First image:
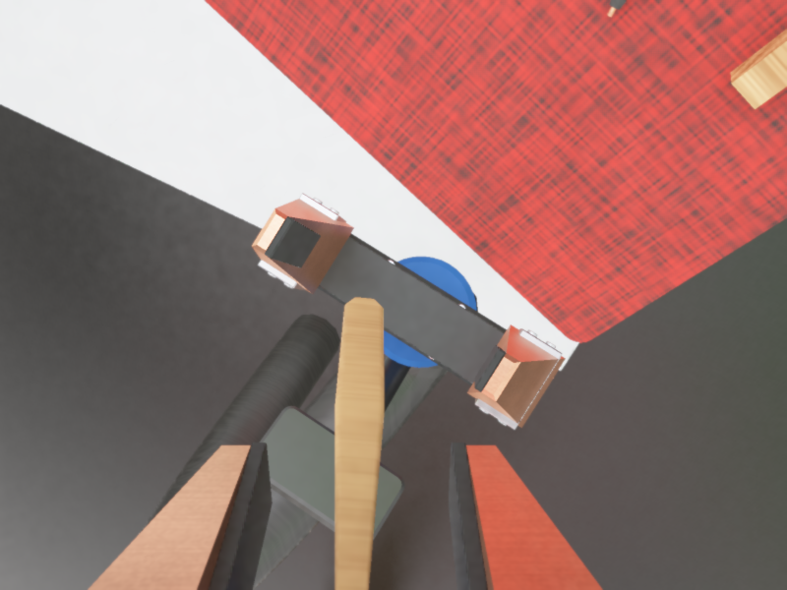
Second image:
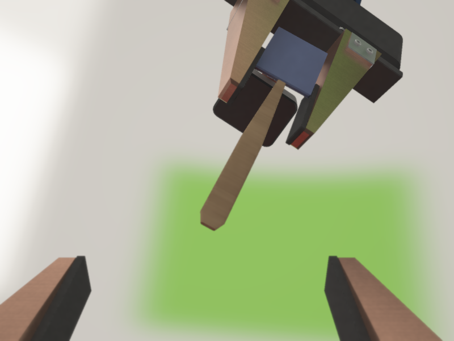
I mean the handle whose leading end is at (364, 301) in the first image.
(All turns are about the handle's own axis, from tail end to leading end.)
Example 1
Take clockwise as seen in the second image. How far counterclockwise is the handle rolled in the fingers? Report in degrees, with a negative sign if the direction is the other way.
7
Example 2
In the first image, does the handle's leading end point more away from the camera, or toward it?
Away
